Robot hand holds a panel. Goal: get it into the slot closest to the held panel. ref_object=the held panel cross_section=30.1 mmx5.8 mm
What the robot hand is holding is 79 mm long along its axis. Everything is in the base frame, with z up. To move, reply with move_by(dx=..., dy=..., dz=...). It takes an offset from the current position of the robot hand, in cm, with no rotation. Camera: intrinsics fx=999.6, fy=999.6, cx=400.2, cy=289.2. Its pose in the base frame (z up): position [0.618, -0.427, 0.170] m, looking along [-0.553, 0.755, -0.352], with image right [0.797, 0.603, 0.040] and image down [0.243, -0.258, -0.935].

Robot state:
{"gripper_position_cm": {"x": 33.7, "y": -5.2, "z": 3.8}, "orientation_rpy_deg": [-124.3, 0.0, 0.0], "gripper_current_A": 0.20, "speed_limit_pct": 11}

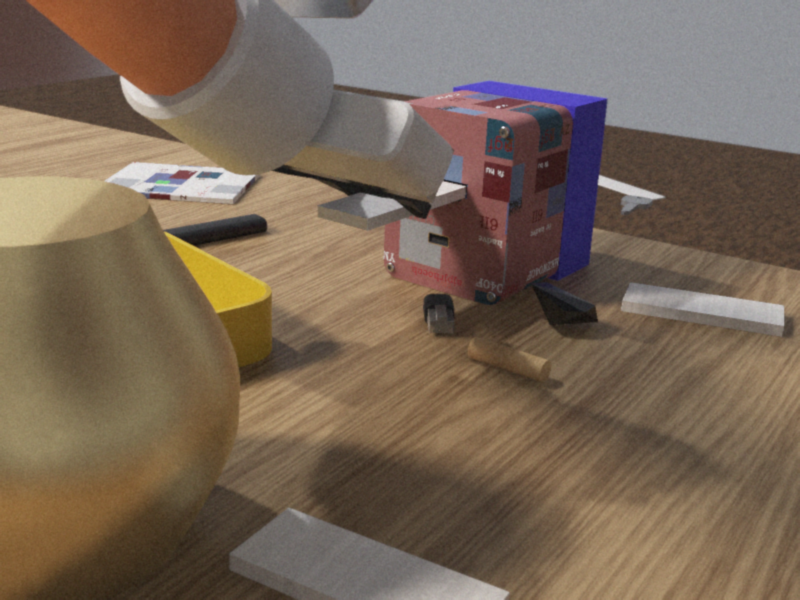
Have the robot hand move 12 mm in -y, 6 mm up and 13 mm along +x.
move_by(dx=1.3, dy=-1.2, dz=0.6)
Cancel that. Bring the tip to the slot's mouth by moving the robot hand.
move_by(dx=0.0, dy=0.0, dz=0.0)
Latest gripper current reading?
0.20 A
